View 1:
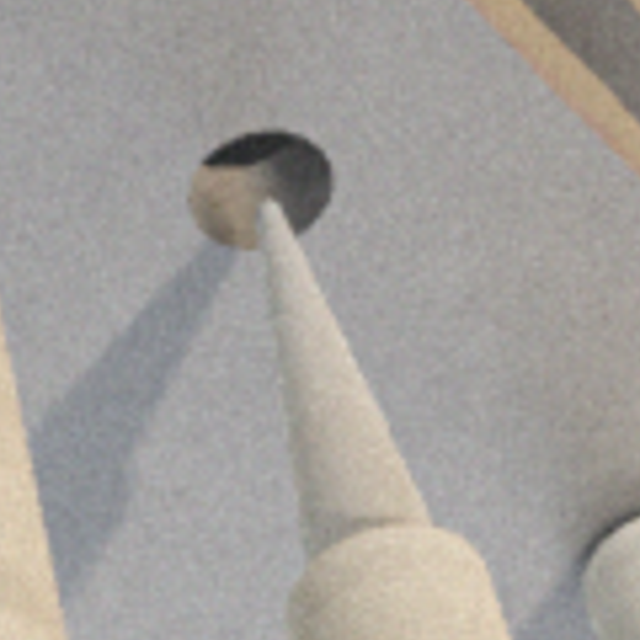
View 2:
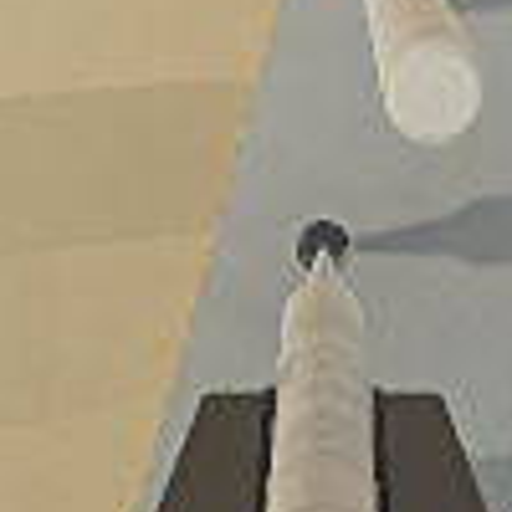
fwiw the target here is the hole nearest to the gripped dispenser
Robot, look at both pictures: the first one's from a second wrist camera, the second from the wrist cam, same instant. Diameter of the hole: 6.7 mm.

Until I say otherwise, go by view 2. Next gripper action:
It's lined up and straight, so slide it straight in.
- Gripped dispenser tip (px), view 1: (267, 211)
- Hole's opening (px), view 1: (261, 190)
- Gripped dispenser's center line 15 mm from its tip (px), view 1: (334, 430)
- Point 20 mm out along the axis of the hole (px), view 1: (350, 485)
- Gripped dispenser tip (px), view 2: (323, 251)
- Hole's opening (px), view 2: (323, 248)
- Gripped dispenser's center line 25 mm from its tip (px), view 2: (323, 318)
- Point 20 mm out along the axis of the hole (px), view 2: (323, 299)
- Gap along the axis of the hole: 2 mm
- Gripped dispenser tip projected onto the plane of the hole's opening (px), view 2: (323, 248)
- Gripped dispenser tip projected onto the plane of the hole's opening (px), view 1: (261, 190)
